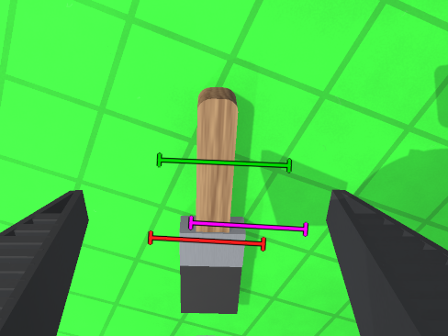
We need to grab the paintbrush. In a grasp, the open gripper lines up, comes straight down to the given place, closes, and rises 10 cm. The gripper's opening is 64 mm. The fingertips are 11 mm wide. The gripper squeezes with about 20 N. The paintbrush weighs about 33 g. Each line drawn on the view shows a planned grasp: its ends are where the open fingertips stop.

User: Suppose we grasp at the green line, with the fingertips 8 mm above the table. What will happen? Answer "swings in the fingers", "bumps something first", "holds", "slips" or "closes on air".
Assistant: holds
